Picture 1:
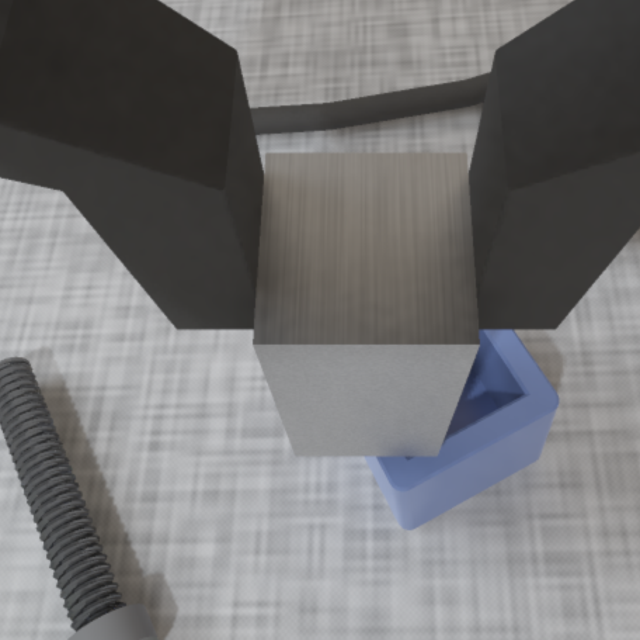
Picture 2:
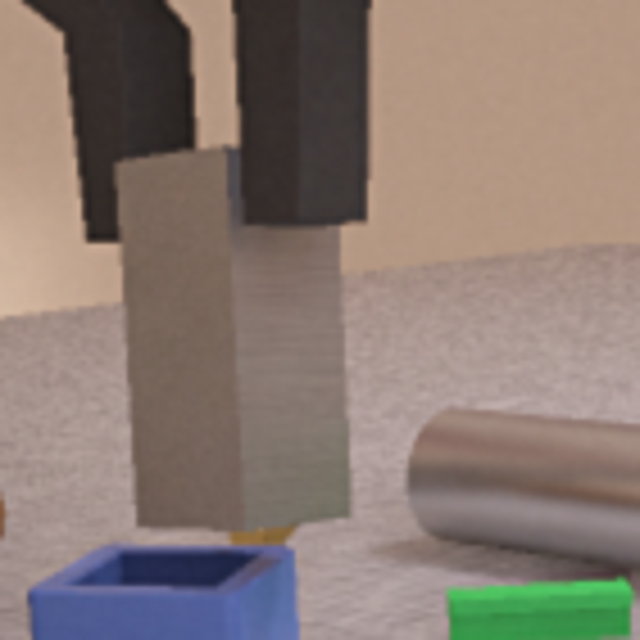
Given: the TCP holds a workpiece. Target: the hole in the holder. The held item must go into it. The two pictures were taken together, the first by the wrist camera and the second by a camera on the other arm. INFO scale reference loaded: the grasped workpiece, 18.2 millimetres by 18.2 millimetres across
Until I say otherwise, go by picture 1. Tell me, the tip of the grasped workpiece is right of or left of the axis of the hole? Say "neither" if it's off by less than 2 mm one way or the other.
Left
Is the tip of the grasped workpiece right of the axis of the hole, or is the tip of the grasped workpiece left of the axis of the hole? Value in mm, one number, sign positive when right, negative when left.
-10
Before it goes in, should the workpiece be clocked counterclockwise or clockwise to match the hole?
counterclockwise
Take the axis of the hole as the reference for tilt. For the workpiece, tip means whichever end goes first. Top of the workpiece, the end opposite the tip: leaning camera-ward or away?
Camera-ward
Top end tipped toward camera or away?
toward
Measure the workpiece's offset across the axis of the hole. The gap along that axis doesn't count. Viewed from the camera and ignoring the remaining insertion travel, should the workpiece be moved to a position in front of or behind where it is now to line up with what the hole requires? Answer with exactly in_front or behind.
behind
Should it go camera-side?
No.
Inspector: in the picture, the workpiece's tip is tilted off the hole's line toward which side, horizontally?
Left
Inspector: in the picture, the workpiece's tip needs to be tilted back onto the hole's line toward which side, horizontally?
Right
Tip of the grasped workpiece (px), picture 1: [366, 387]
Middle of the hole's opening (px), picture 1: [434, 368]
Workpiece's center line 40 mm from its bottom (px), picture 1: [366, 258]
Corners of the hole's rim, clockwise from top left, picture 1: [347, 345], [457, 289], [525, 393], [408, 456]
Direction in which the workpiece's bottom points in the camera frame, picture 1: [0.00, 0.46, 0.89]
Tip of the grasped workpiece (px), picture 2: [244, 522]
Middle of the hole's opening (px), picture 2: [165, 567]
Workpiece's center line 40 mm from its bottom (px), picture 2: [227, 184]
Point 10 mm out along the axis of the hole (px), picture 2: [160, 486]
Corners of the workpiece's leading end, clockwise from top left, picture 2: [136, 528], [244, 514], [352, 517], [245, 531]
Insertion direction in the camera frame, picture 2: [0.04, 0.98, 0.21]
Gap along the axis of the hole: 6 mm
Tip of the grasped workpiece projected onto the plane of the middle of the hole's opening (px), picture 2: [247, 569]
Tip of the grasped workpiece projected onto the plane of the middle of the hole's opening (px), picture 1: [369, 402]
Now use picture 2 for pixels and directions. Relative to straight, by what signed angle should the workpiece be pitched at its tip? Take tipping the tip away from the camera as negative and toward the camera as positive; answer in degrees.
-7°
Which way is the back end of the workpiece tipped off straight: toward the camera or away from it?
The back end is tipped away from the camera.
